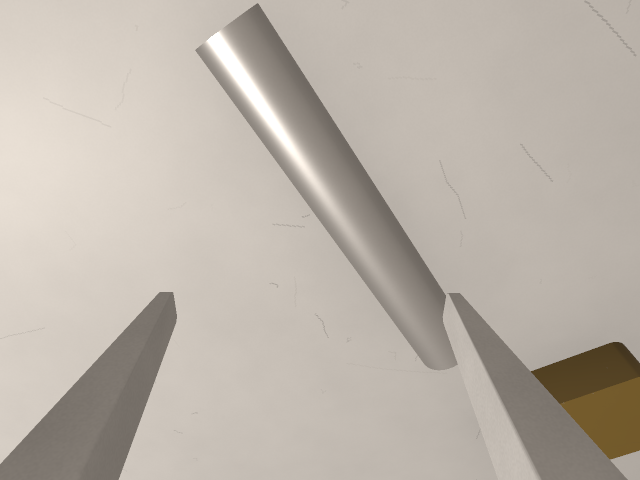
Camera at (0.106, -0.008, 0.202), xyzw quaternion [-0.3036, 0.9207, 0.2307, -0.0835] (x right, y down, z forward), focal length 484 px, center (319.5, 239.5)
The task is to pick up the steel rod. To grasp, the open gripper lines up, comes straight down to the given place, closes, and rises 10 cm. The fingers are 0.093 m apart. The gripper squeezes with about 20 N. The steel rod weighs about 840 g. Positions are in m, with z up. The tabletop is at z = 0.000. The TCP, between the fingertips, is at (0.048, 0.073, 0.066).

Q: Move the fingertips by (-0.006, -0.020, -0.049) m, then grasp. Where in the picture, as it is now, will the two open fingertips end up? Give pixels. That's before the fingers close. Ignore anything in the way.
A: (239, 211) and (459, 212)

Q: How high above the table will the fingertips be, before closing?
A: 0.017 m

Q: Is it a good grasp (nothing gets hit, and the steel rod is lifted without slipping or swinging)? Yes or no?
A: No

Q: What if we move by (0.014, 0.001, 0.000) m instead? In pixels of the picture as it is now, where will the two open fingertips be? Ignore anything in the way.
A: (136, 286) and (412, 287)

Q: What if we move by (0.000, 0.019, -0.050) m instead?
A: (182, 266) and (388, 267)
